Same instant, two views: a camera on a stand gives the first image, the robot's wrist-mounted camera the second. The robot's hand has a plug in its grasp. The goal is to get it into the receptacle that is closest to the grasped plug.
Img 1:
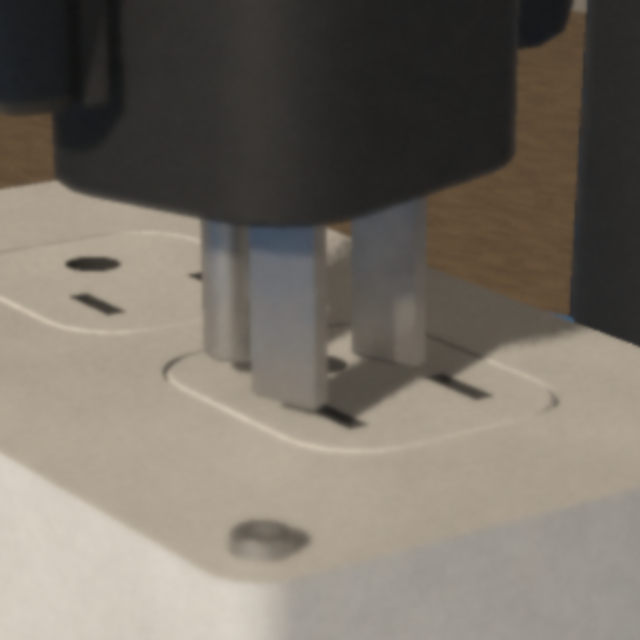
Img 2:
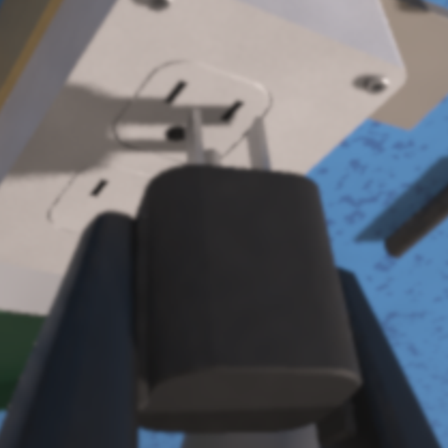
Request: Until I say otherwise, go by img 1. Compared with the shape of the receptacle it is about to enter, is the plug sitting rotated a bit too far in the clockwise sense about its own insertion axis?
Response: No
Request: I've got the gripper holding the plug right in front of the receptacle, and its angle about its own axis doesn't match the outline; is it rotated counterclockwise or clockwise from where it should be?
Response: It's rotated 15° counterclockwise from where it should be.
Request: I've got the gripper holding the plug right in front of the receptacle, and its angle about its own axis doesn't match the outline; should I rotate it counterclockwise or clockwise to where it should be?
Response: Rotate it 15° clockwise.
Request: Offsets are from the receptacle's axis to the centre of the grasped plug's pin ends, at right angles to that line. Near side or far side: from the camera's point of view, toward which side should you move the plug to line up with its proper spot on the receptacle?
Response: Far side
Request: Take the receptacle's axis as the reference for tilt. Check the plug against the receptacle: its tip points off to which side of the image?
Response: Right
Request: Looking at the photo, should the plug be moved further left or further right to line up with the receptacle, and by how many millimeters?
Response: Further right, 6 mm
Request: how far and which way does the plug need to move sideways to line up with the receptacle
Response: 6 mm right
